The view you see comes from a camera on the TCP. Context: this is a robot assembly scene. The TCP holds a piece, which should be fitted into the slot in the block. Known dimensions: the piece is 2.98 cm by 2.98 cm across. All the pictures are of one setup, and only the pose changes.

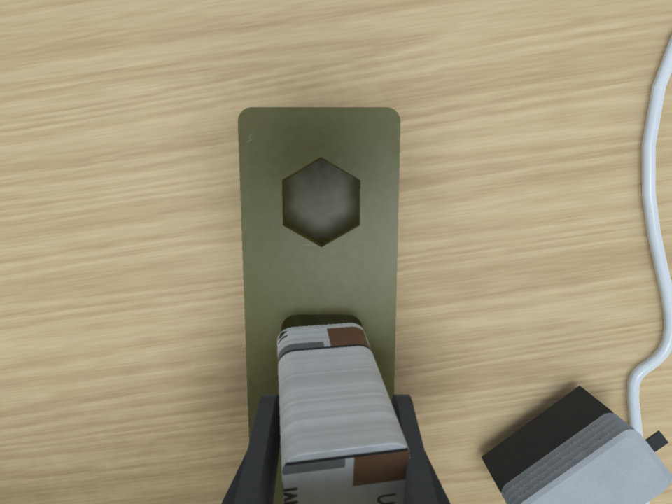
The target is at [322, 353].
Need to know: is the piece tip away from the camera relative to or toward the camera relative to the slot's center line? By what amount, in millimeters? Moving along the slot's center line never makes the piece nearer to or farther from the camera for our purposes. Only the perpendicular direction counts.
toward, 2.1 mm
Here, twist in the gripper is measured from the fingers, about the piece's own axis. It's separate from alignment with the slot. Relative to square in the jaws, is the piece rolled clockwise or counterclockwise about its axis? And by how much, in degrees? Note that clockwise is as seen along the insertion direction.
clockwise, 1.2°
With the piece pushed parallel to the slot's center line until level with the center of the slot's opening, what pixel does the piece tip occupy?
[322, 348]

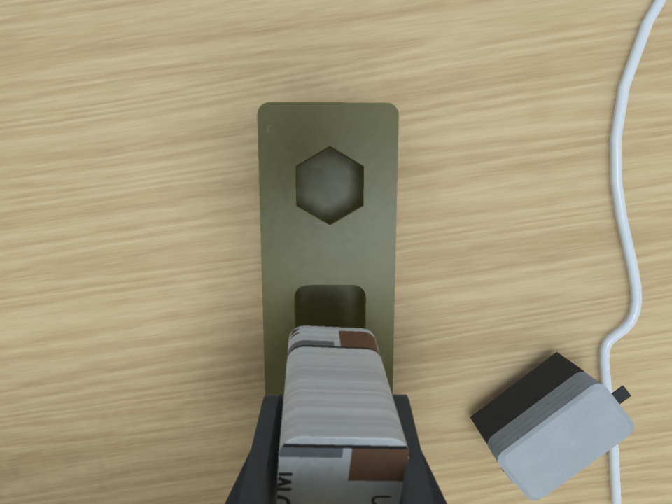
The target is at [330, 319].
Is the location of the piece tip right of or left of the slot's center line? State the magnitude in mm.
left, 0.2 mm
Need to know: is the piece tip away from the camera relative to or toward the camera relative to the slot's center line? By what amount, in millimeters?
away, 5.6 mm
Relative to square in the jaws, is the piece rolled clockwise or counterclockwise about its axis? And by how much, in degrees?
clockwise, 5.1°
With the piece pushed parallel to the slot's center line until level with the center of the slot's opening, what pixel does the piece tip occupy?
[329, 332]

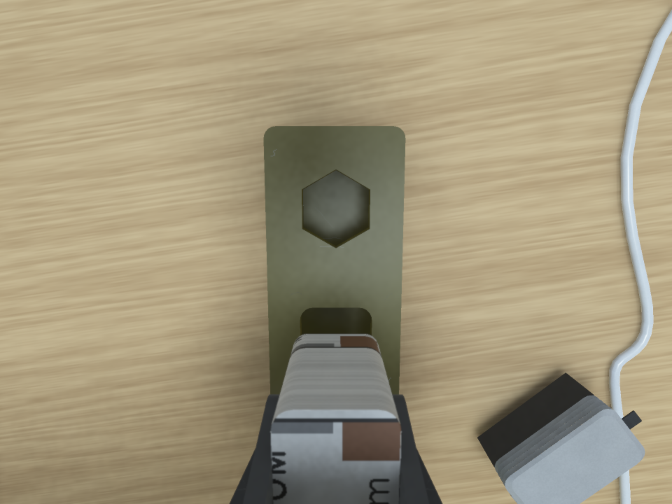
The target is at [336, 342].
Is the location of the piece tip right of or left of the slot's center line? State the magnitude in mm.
0.0 mm
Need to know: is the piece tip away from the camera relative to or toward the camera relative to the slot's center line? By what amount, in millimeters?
0.0 mm
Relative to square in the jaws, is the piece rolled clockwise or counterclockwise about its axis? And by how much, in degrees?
0.0°
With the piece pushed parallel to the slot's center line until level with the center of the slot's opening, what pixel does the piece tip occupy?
[336, 342]

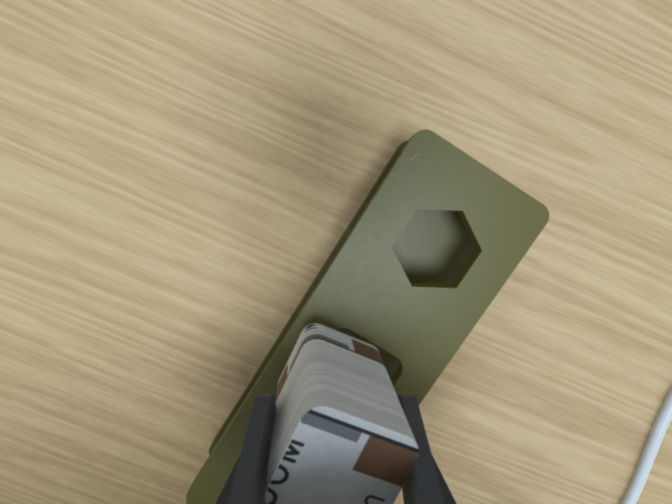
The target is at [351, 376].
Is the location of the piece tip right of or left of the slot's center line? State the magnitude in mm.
left, 8.2 mm
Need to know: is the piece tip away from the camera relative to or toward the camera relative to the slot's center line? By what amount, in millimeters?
toward, 5.9 mm
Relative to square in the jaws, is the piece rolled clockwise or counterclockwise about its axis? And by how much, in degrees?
clockwise, 25.0°
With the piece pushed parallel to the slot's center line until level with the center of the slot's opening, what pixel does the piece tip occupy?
[329, 362]

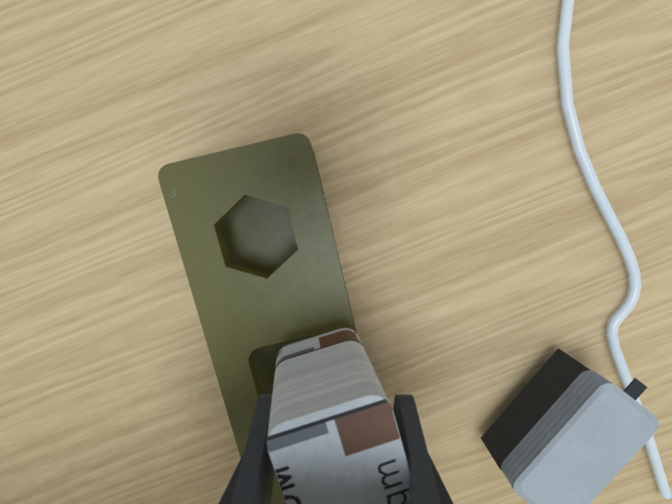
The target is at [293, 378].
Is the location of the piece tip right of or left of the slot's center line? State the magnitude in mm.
right, 11.8 mm
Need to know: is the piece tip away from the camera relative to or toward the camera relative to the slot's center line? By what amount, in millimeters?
toward, 8.9 mm
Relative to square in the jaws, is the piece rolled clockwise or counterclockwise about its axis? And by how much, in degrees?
counterclockwise, 15.7°
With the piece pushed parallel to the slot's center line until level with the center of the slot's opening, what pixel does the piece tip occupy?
[326, 359]

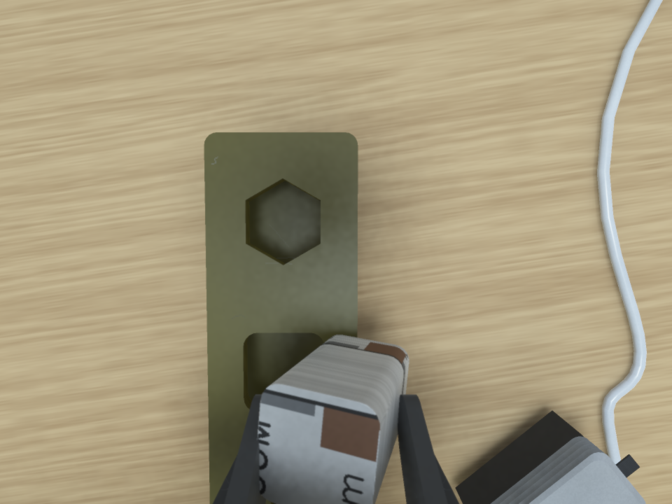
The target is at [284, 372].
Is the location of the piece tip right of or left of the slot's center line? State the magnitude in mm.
right, 29.1 mm
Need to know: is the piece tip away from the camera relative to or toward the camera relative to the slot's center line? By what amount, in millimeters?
toward, 3.3 mm
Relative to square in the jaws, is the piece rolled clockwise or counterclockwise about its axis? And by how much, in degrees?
clockwise, 5.5°
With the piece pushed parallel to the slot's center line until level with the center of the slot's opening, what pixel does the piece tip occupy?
[361, 371]
